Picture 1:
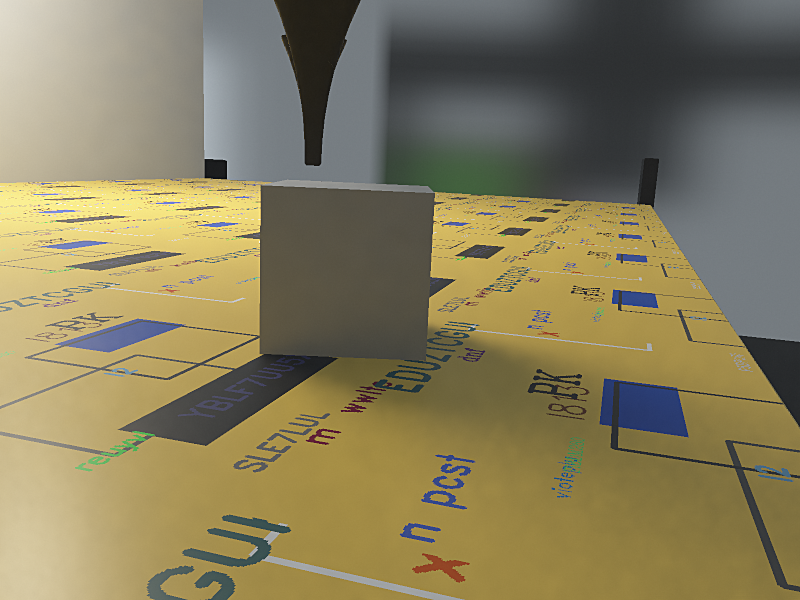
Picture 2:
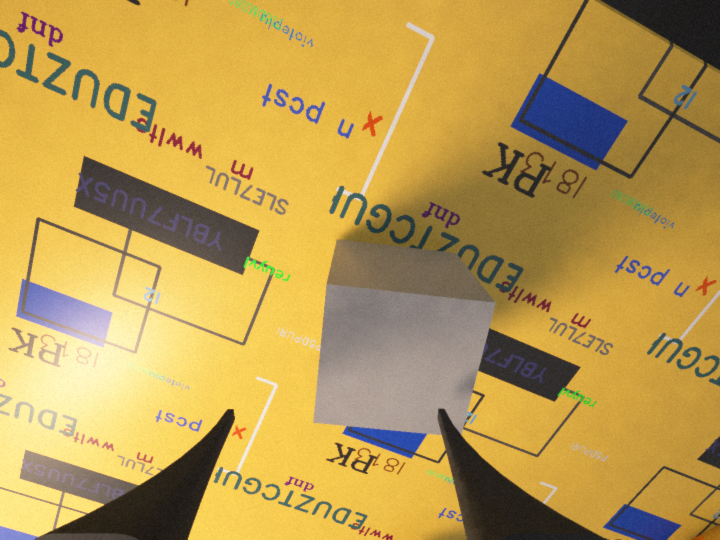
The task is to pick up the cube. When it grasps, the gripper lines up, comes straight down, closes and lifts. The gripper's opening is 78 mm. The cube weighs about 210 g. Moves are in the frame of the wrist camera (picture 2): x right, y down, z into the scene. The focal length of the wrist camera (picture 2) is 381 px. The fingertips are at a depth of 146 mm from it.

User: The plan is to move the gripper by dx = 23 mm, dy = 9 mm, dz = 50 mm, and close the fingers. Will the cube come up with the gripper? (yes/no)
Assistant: no

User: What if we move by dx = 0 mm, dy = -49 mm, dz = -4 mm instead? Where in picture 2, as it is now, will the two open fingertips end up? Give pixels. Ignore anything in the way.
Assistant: (230, 286) and (440, 285)

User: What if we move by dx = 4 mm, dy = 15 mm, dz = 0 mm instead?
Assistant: (244, 452) and (448, 451)

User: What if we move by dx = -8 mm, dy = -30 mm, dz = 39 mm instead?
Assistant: (245, 321) and (405, 321)

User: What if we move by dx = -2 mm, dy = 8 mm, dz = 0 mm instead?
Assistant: (227, 433) and (431, 433)

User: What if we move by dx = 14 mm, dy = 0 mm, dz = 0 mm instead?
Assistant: (271, 414) and (474, 413)

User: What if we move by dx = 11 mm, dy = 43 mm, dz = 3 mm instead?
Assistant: (264, 521) and (464, 521)

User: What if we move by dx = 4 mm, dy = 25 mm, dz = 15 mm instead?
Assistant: (254, 458) and (439, 458)

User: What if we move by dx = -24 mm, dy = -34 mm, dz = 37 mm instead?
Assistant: (210, 314) and (372, 314)
